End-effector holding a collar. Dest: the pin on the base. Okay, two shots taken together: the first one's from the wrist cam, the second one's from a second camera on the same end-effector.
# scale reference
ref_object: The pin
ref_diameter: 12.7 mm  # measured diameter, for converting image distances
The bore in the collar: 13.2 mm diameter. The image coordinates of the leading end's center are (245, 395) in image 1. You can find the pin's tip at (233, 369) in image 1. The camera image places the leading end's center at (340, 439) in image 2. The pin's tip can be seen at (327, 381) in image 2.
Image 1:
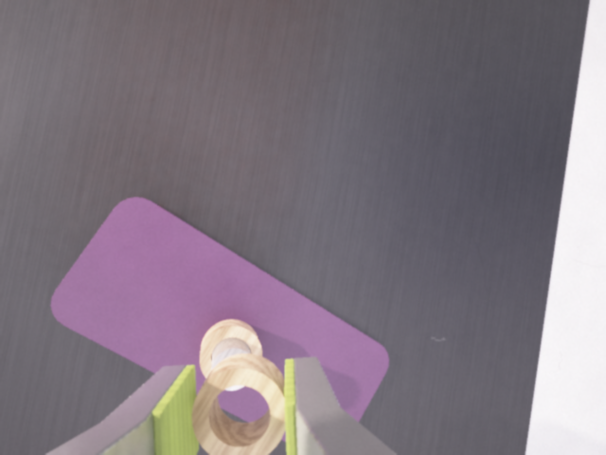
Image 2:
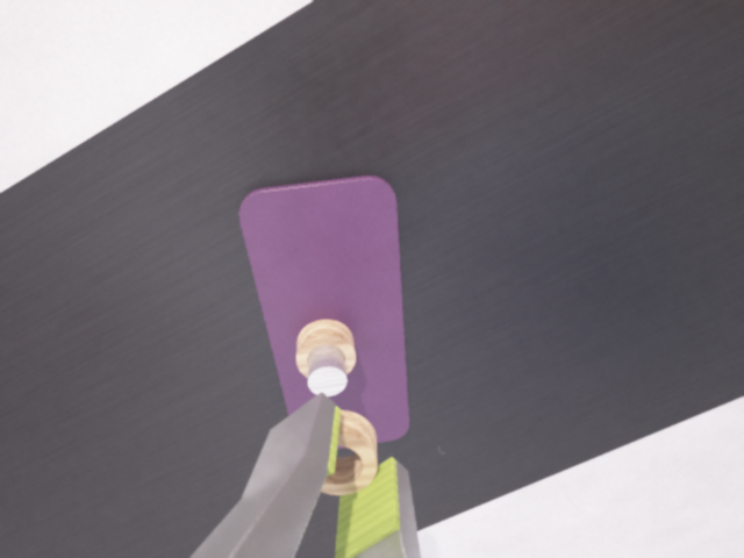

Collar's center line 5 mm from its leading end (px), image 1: (242, 405)
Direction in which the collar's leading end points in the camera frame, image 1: [-0.04, 0.01, 1.00]
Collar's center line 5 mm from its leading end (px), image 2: (339, 452)
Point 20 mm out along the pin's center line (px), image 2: (330, 430)
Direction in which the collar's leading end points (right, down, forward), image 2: [0.00, -0.37, 0.93]
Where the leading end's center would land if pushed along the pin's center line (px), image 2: (336, 381)
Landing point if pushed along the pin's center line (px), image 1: (239, 361)
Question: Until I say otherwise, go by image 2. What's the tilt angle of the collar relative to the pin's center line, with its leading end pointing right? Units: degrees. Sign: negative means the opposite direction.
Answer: 7
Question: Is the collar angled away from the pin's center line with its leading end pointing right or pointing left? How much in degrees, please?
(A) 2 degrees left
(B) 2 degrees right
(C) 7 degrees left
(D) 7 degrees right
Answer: D
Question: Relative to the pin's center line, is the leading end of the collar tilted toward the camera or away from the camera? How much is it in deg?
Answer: Away, 9 degrees
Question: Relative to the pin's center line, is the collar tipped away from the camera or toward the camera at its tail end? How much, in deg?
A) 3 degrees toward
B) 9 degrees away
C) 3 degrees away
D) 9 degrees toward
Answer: D
